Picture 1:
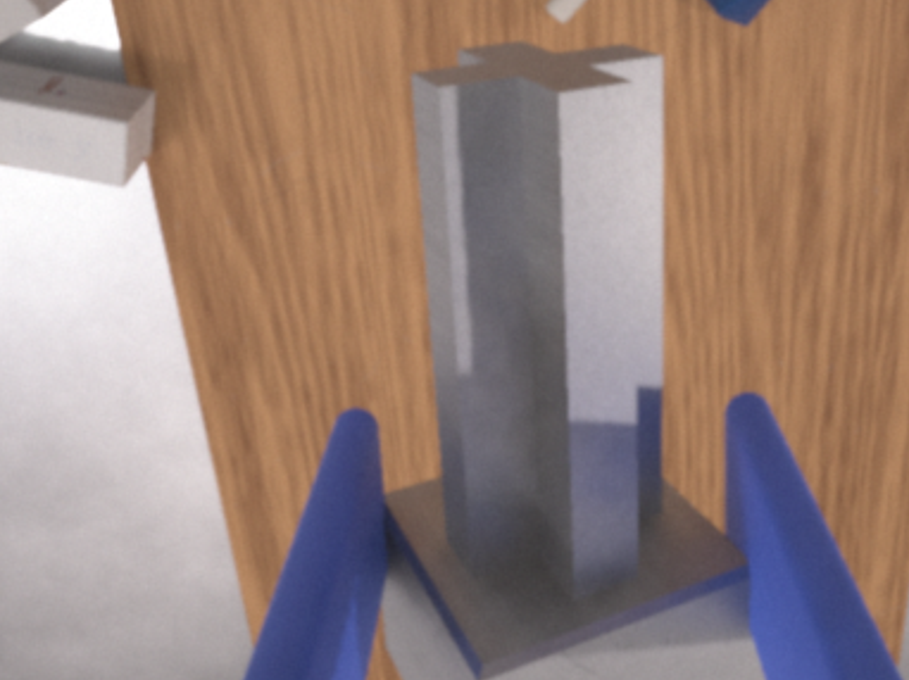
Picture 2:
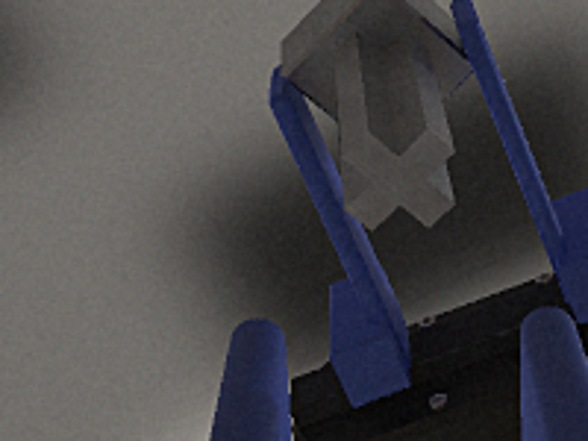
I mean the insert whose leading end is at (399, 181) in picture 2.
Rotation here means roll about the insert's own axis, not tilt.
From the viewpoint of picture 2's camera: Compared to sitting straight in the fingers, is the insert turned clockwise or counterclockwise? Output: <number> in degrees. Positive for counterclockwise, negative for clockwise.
+25
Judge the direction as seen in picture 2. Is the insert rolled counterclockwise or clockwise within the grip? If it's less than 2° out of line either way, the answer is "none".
counterclockwise
